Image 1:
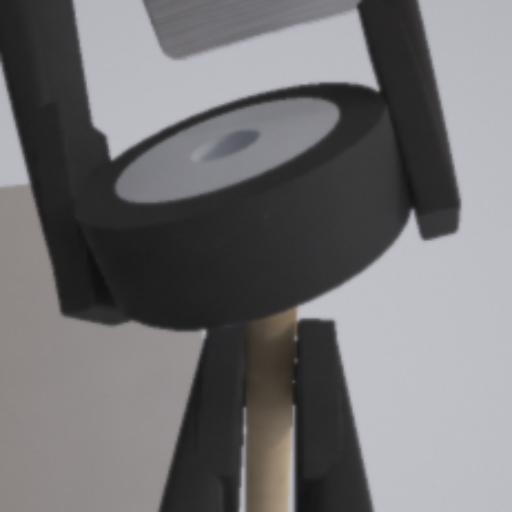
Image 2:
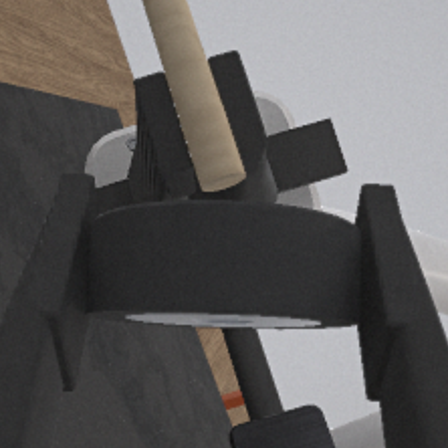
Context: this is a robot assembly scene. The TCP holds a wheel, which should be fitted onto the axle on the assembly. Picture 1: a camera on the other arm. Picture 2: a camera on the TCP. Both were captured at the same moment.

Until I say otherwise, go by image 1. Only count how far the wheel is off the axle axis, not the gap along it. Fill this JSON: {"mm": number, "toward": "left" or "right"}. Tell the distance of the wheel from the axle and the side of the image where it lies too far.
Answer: {"mm": 2.1, "toward": "left"}
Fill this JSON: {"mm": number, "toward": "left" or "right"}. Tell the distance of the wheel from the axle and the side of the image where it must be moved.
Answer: {"mm": 2.1, "toward": "right"}
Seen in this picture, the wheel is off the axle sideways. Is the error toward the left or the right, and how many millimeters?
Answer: Toward the left, 2.1 mm
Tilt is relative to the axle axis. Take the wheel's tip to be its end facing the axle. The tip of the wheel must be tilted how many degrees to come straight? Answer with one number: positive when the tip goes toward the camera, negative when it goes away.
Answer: +2°
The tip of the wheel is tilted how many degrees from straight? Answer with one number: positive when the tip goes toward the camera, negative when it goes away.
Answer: -2°
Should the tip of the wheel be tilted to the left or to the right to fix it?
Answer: The tip should be tilted to the left.
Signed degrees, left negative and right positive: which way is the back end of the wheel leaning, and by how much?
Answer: -19°
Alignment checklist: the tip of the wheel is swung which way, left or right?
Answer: right
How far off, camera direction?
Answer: 2.0 mm too close to the camera.
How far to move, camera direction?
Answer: 2.0 mm away from the camera.
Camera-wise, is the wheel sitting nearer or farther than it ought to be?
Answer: nearer
